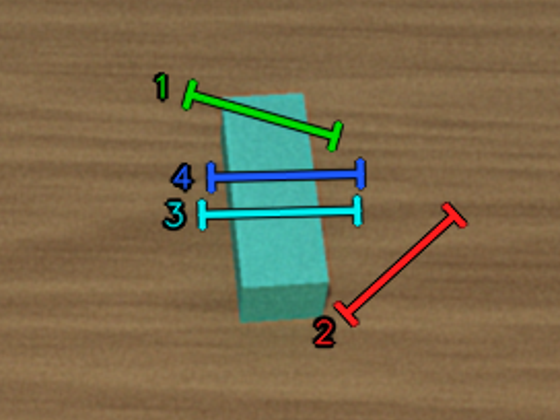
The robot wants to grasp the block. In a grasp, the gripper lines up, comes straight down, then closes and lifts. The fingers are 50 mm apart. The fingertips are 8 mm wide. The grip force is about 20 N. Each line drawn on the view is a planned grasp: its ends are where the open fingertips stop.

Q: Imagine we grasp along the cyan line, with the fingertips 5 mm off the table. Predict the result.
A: It's held firmly, and lifts cleanly.
